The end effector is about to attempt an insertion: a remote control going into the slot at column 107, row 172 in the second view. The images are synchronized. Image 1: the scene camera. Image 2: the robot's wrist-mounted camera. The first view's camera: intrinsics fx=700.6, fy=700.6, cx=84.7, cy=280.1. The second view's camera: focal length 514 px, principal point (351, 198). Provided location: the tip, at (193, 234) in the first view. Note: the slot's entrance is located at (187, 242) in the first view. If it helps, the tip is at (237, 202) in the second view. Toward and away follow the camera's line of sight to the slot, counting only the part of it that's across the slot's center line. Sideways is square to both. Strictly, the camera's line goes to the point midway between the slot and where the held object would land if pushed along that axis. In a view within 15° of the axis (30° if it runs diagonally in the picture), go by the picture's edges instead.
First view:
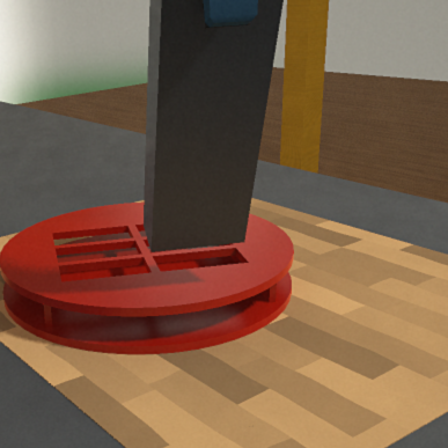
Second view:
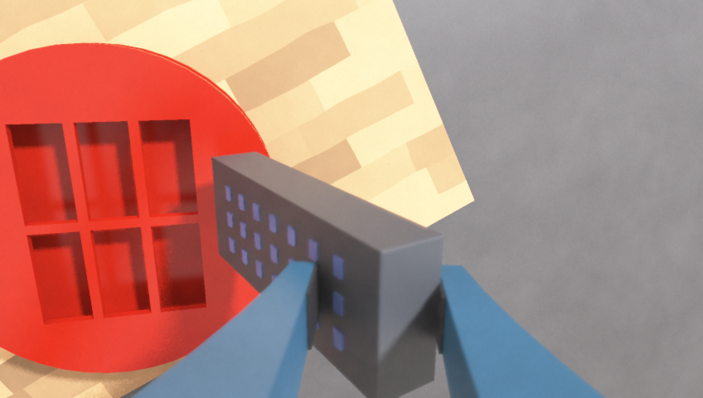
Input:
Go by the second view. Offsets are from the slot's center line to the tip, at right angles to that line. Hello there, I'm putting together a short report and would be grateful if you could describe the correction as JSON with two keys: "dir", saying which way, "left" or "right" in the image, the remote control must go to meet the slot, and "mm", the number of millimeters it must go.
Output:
{"dir": "left", "mm": 50}
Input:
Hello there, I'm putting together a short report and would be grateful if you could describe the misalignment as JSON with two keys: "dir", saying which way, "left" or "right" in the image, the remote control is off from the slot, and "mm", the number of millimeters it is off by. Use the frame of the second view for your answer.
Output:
{"dir": "right", "mm": 50}
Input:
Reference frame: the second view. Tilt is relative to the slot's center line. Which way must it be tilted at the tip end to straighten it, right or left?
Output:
right
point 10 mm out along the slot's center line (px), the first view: (187, 223)
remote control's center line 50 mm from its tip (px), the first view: (202, 129)
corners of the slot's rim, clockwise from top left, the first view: (143, 239), (221, 231), (233, 244), (150, 253)
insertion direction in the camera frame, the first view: [0.07, 0.92, 0.39]
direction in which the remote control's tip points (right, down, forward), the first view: [0.03, 0.72, 0.69]
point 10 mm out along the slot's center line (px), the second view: (102, 178)
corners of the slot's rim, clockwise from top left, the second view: (73, 122), (127, 121), (139, 218), (88, 221)
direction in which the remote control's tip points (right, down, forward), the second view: [-0.55, -0.25, 0.79]
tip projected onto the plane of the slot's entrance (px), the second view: (236, 187)
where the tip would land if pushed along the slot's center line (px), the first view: (193, 283)
